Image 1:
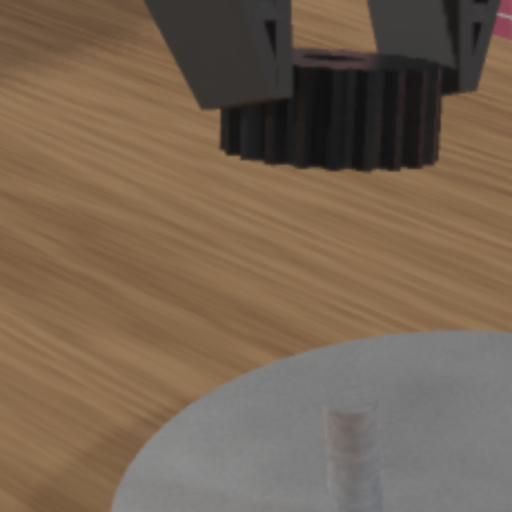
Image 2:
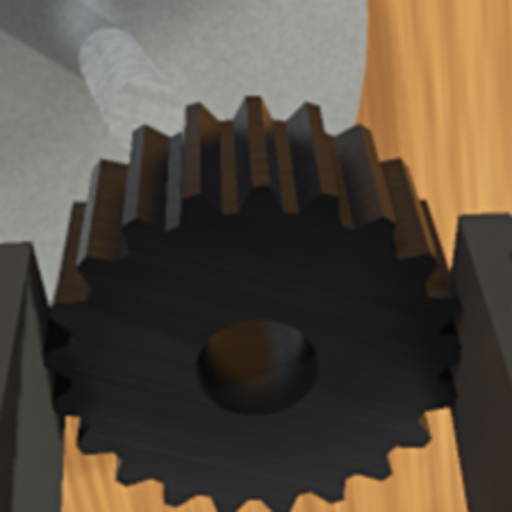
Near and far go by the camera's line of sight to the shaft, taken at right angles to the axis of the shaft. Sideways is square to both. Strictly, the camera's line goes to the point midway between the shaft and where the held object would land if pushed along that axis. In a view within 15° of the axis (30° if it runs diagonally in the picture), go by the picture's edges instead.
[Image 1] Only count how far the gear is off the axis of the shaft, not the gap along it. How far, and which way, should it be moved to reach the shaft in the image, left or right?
0.9 mm right
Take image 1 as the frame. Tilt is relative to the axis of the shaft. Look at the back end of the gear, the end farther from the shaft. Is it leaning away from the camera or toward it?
Away
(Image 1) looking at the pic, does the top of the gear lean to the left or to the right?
right
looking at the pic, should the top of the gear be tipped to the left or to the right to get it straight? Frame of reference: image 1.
left
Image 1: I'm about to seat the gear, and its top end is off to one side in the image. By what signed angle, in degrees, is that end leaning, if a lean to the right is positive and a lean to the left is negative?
6°
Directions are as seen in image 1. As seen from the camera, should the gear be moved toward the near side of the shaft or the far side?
far
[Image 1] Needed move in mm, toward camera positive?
-0.7 mm
